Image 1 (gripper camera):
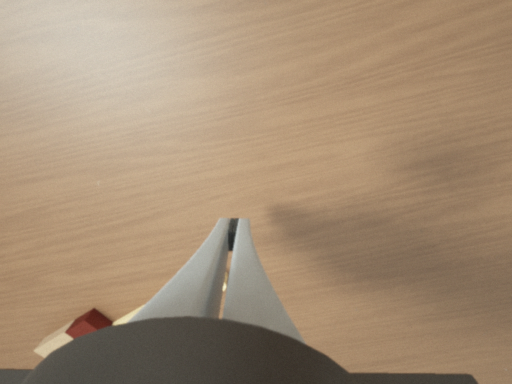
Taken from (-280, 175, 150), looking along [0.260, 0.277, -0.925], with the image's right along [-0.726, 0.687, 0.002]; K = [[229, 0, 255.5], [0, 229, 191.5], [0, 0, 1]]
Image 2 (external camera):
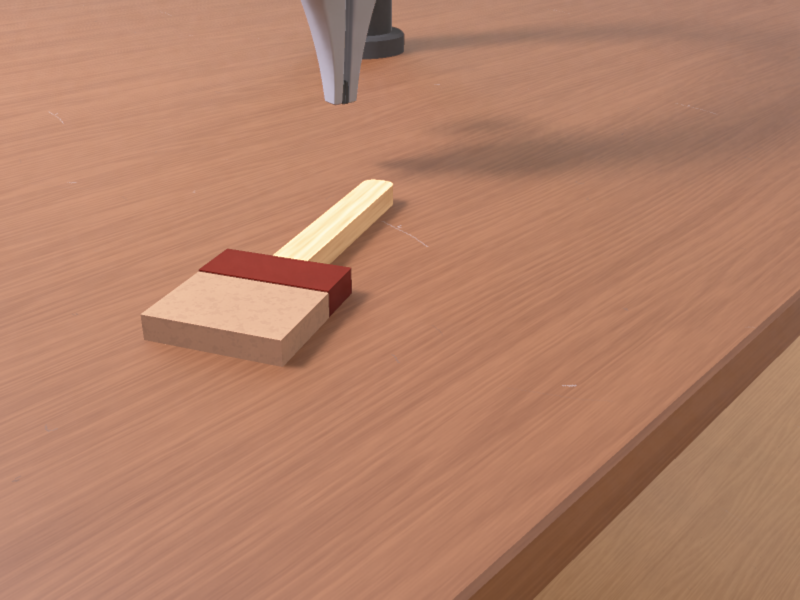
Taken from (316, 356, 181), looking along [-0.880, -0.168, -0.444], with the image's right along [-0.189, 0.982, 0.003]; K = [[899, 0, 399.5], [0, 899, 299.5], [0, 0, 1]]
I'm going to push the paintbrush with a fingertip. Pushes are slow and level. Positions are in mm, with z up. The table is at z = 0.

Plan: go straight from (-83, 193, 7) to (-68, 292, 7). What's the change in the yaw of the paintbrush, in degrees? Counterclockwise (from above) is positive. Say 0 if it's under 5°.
-46
